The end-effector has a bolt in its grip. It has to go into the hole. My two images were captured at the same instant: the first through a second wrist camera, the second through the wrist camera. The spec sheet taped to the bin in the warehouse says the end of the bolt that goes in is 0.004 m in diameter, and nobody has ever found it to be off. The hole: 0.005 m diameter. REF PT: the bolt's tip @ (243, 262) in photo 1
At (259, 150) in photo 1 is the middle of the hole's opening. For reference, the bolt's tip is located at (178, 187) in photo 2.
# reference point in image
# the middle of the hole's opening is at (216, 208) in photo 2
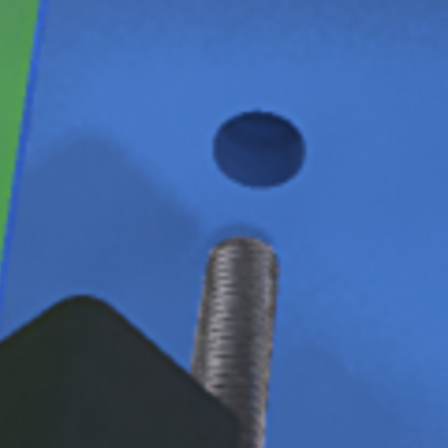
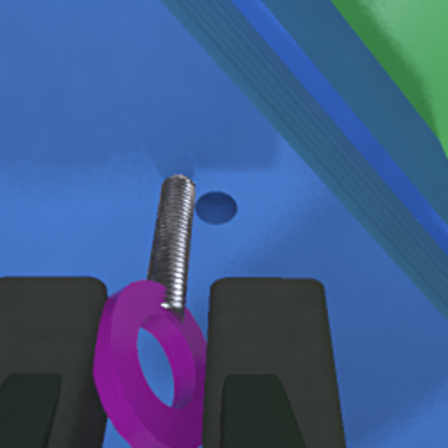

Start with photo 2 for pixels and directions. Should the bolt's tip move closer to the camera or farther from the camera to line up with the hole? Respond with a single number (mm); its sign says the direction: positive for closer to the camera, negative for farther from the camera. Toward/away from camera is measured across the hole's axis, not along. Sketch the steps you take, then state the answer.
Photo 2: tip at (178, 187), hole at (216, 208)
Photo 1: tip at (243, 262), hole at (259, 150)
Let g be the gap along the axis, d the offset away from photo 2's camera, and s the offset to the right in photo 2
s ≈ -4.5 mm
In photo 2 it looks -2.1 mm out along the axis: 0.66 g + 0.75 d + 0.03 s = -2.1
In photo 1 it looks 6.0 mm out along the axis: 0.59 g - 0.54 d - 0.6 s = 6.0
Solving: g = 1.8 mm, d = -4.2 mm
Answer: -4.2
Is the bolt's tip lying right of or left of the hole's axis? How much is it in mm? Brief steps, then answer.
Tip at (178, 187), hole at (216, 208)
Gap along the axis ≈ 1.8 mm
Pushed straight in, it lands at (179, 177)
Its miss has a component of 38.6 px left
Scale that way ≈ 8.59 px/mm
Offset = 38.6 / 8.59 = 4.5 mm
Answer: left, 4.5 mm
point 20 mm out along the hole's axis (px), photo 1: (221, 442)
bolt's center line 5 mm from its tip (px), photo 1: (235, 328)
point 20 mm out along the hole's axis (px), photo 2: (209, 360)
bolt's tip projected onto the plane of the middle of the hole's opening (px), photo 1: (246, 240)
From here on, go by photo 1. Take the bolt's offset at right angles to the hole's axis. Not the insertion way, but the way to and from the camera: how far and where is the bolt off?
6.1 mm too far from the camera
